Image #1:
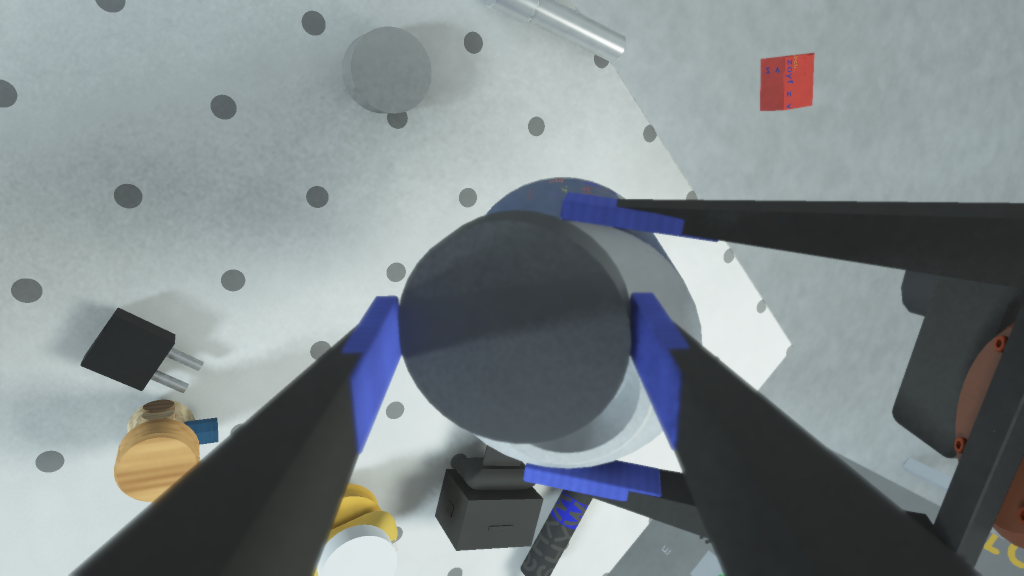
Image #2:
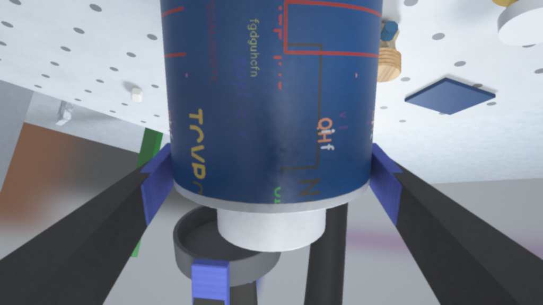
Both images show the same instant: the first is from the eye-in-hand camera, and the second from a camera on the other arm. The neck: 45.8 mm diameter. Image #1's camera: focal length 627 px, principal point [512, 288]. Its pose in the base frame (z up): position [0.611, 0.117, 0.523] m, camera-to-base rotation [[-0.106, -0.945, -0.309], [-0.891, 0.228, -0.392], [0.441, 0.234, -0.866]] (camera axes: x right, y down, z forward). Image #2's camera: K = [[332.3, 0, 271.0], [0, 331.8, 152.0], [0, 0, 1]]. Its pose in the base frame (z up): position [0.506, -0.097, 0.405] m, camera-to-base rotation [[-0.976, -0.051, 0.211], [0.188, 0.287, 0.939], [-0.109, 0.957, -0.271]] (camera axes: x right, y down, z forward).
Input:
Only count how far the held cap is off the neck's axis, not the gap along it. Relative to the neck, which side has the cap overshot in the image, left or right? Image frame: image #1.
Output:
Left

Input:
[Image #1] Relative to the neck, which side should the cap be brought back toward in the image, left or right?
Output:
Right

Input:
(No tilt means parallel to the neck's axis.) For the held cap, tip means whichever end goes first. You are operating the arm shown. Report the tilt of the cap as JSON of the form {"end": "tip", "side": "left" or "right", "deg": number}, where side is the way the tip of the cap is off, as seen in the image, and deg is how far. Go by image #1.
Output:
{"end": "tip", "side": "right", "deg": 8}

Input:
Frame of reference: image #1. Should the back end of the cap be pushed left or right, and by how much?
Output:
Right, 8°

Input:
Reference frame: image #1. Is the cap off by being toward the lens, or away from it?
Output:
Toward the lens, 21.9 mm.

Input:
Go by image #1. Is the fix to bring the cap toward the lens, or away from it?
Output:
Away from the lens, 21.9 mm.
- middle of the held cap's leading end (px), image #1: [521, 318]
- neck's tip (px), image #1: [566, 389]
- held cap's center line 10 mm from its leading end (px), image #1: [512, 333]
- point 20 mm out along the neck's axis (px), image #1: [567, 431]
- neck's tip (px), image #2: [271, 225]
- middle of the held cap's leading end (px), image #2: [228, 226]
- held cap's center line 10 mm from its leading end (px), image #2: [229, 243]
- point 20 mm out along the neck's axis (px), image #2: [271, 266]
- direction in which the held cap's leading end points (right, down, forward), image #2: [0.01, -0.93, -0.37]
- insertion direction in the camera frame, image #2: [0.00, -0.97, -0.24]
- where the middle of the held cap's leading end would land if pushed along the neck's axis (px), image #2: [227, 212]
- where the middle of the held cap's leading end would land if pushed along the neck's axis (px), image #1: [522, 307]

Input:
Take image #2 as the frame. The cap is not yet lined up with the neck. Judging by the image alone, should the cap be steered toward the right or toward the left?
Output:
Toward the right
